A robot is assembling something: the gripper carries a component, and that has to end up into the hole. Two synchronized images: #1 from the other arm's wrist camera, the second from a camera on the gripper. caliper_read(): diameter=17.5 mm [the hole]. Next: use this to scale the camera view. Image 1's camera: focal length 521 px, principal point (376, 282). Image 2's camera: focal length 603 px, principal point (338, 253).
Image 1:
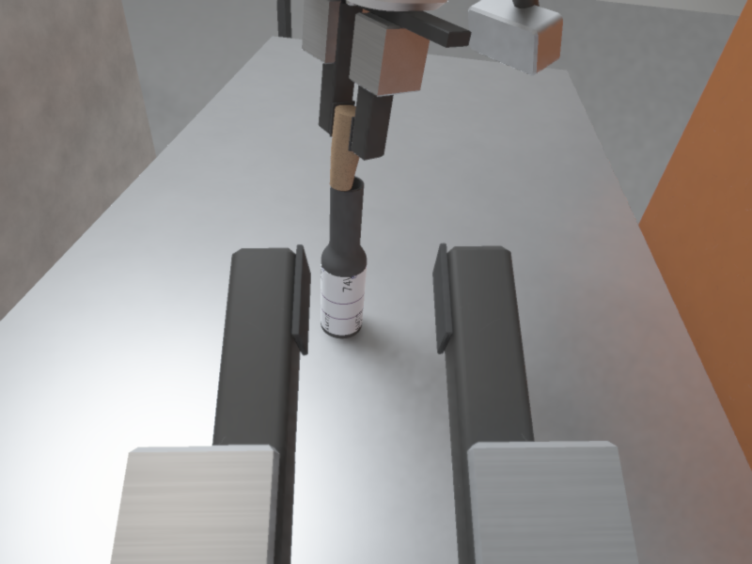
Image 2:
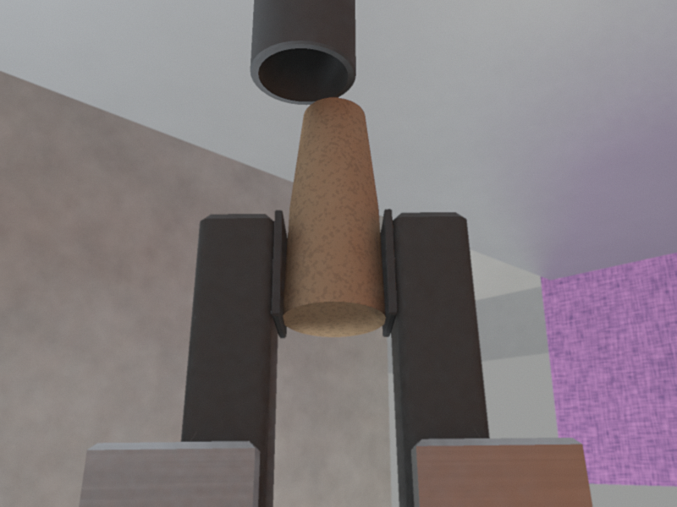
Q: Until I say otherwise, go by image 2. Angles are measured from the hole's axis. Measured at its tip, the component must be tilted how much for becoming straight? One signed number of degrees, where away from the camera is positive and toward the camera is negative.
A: -8°
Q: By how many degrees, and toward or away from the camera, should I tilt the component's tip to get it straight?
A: 8 degrees, toward the camera.
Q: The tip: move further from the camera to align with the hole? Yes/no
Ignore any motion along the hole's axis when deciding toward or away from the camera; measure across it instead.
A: no
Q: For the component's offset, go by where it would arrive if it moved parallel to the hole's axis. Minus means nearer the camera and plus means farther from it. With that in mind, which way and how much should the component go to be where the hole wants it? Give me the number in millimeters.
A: -8.7 mm
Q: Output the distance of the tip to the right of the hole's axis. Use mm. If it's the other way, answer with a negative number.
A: 6.3
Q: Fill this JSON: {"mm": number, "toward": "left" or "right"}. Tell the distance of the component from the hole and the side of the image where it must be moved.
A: {"mm": 6.3, "toward": "left"}
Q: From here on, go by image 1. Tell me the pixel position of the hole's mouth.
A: (347, 182)
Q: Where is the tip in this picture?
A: (340, 185)
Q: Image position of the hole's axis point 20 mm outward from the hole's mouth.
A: (348, 152)
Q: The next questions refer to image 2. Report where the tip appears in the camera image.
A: (334, 118)
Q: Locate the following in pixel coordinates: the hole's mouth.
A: (303, 76)
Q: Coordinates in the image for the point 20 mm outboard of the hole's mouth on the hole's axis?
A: (301, 169)
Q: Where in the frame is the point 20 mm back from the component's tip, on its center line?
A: (334, 201)
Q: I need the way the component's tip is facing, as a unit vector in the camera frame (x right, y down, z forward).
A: [0.00, -0.90, 0.44]
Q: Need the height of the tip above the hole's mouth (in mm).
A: 3.8
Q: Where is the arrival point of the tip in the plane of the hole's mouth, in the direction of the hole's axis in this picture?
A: (334, 102)
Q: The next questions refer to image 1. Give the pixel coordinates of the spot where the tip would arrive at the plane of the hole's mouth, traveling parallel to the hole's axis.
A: (340, 191)
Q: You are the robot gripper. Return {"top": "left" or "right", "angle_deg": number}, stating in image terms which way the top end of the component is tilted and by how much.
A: {"top": "right", "angle_deg": 6}
